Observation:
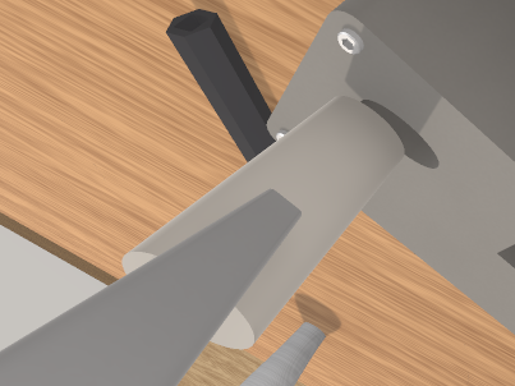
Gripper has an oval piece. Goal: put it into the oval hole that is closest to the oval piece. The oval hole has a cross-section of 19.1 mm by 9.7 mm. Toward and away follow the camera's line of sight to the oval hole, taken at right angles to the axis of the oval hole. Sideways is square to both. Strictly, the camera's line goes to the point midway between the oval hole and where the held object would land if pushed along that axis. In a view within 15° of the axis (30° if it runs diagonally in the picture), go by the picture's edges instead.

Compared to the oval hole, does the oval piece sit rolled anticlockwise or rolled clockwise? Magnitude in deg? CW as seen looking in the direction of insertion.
0.0 degrees
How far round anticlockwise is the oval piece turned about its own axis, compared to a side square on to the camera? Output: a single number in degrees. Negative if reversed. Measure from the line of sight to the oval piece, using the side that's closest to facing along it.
+2.8
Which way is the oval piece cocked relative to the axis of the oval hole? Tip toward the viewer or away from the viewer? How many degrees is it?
Away, 32.3 degrees
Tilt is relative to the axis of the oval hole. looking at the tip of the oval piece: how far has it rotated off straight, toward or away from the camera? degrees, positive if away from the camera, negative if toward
+32.3°
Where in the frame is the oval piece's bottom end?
(368, 128)
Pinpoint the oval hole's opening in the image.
(400, 134)
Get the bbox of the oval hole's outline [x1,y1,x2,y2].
[360, 99, 438, 168]
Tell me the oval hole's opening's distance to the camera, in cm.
14.0 cm
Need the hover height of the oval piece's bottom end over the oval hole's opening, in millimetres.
3 mm
